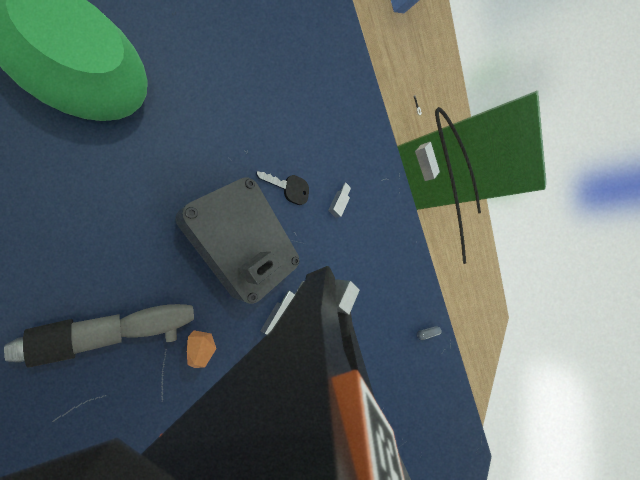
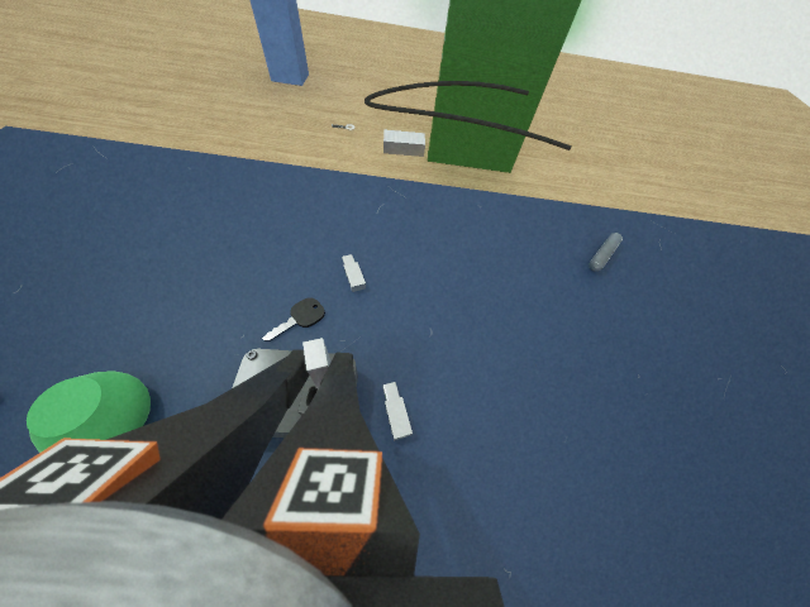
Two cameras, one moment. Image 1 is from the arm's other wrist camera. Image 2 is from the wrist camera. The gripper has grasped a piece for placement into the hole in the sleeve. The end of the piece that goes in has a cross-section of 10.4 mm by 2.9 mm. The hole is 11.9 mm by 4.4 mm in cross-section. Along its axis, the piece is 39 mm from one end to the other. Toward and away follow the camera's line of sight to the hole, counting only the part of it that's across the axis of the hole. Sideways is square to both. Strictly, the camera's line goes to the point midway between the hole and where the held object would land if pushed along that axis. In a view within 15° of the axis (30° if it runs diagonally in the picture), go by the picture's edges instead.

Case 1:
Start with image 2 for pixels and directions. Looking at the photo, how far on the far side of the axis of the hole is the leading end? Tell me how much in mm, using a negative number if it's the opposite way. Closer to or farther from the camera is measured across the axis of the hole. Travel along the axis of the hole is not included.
-9

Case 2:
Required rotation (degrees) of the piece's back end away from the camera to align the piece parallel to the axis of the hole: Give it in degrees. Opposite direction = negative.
0

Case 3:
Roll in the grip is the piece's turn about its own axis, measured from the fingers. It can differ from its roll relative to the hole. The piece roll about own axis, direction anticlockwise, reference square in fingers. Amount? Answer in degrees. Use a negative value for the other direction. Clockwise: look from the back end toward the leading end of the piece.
+19

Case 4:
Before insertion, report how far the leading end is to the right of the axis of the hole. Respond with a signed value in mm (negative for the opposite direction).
+11

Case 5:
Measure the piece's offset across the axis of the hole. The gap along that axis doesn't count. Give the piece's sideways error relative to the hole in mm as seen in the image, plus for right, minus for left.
+11 mm

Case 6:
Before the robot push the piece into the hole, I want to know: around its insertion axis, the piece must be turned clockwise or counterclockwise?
Clockwise
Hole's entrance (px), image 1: [265, 267]
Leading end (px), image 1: [300, 289]
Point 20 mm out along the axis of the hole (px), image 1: [281, 268]
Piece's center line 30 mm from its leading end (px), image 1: [336, 295]
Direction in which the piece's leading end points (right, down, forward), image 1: [-0.67, 0.03, 0.74]
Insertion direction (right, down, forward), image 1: [-0.67, 0.03, 0.74]
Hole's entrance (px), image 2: [311, 396]
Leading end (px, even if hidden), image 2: [328, 383]
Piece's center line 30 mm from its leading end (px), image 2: [318, 361]
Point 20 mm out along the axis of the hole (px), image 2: [304, 385]
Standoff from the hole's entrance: 27 mm
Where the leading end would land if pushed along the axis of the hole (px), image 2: [335, 397]
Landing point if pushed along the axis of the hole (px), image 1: [276, 284]

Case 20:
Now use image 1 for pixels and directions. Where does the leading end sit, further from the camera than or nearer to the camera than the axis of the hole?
Further

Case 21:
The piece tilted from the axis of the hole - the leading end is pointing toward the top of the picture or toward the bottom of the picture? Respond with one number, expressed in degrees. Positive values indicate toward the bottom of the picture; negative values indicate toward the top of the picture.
0
